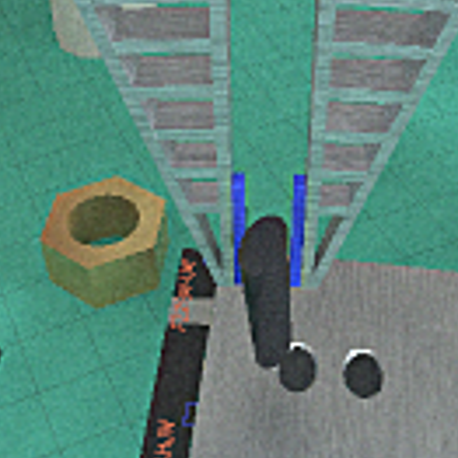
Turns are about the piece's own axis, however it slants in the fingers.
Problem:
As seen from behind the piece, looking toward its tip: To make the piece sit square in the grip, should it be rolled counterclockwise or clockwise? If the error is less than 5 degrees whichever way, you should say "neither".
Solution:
Counterclockwise
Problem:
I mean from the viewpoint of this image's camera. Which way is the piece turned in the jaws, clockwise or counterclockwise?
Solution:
Clockwise
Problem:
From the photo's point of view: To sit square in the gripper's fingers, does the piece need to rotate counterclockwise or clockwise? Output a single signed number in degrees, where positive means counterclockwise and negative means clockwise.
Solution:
23
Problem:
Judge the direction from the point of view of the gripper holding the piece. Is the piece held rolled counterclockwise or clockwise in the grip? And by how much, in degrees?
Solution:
23 degrees clockwise
